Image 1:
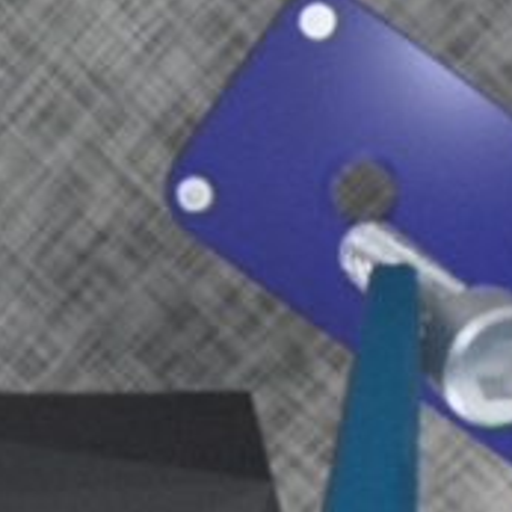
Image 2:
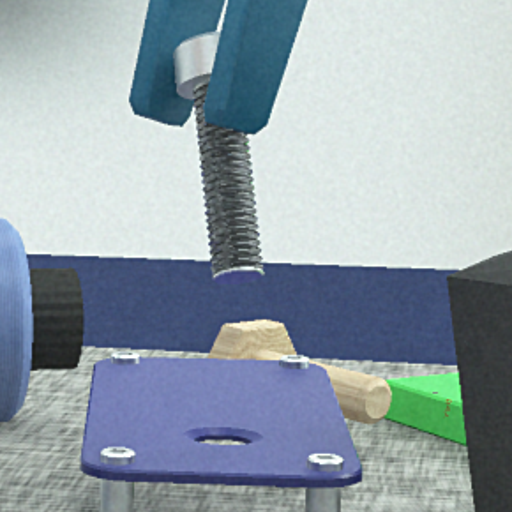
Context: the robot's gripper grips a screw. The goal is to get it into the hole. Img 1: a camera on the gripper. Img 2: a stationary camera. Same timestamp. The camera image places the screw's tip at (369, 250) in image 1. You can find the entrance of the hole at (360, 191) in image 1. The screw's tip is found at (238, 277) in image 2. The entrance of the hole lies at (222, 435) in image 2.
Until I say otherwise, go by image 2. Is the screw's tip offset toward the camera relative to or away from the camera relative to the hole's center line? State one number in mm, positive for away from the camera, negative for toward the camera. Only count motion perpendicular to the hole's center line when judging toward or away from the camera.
5.0
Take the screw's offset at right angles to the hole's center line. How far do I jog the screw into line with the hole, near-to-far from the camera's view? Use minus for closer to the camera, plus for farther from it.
-5.0 mm
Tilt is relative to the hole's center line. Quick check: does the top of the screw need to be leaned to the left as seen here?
No.
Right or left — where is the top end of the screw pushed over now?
It is pushed over to the left.
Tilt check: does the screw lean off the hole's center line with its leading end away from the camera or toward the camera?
toward
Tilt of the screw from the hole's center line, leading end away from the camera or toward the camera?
toward
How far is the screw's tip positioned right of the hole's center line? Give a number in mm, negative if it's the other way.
1.4
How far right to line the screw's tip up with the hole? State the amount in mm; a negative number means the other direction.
-1.4
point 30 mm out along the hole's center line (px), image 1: (339, 223)
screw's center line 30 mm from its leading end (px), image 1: (471, 339)
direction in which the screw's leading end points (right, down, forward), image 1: [-0.43, -0.33, 0.84]
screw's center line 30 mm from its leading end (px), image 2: (218, 94)
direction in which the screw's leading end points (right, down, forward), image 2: [0.05, 0.97, -0.22]
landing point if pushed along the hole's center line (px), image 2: (232, 429)
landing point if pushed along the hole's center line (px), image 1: (382, 221)
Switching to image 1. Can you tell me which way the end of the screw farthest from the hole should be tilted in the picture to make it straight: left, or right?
Left
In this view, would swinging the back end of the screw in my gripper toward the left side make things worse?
No
